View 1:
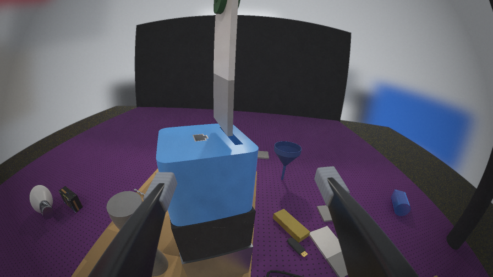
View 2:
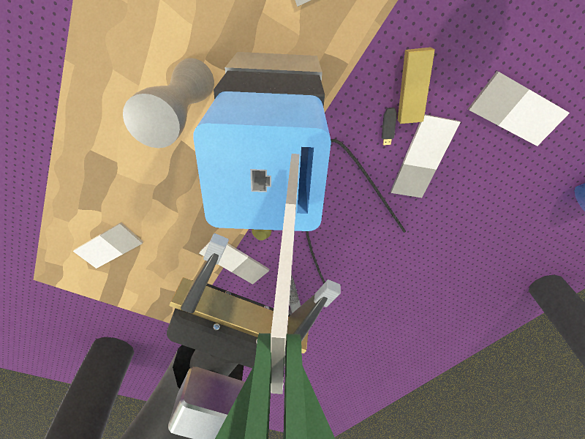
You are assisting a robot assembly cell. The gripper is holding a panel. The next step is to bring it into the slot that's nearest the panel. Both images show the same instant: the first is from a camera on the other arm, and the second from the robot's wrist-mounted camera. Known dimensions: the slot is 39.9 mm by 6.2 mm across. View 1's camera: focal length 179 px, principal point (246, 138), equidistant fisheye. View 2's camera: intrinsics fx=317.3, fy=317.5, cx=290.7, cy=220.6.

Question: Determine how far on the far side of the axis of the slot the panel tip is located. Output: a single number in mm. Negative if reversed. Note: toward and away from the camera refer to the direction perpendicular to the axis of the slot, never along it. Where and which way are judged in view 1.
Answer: 0
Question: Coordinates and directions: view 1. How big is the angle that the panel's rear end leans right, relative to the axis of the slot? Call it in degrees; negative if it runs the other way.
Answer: -1
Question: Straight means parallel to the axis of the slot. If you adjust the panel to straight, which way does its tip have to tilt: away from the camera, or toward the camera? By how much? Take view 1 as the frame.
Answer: Toward the camera, 5 degrees
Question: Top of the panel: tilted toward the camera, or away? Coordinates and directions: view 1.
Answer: Toward
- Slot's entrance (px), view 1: (229, 134)
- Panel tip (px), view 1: (222, 125)
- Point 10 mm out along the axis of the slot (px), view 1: (230, 122)
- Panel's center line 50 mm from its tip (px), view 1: (223, 58)
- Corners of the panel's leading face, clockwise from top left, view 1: (213, 117), (218, 116), (232, 135), (227, 136)
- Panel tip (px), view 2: (293, 186)
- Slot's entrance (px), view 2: (304, 182)
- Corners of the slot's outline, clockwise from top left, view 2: (301, 146), (313, 147), (307, 213), (296, 213)
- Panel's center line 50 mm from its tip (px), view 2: (286, 262)
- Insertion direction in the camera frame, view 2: [0.01, -0.60, 0.80]
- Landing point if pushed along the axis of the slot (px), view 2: (293, 179)
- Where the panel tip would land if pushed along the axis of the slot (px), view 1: (222, 134)
